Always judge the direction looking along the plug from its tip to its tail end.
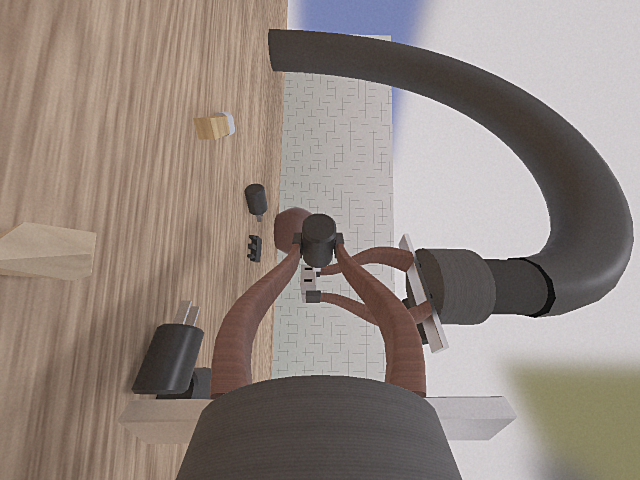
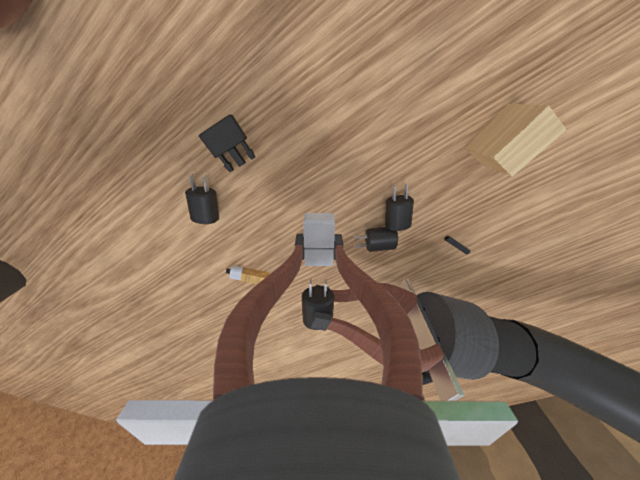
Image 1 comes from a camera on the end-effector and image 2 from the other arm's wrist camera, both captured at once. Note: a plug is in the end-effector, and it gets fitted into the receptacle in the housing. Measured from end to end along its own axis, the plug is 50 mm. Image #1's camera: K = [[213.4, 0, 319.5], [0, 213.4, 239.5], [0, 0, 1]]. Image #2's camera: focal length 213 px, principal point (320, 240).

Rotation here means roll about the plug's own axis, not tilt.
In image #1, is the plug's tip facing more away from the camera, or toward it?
away
